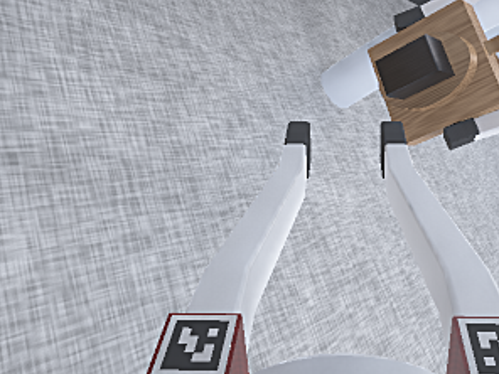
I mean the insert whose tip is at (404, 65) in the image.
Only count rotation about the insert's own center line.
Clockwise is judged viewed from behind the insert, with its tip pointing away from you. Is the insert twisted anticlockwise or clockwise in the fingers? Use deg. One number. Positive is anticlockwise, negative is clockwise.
4
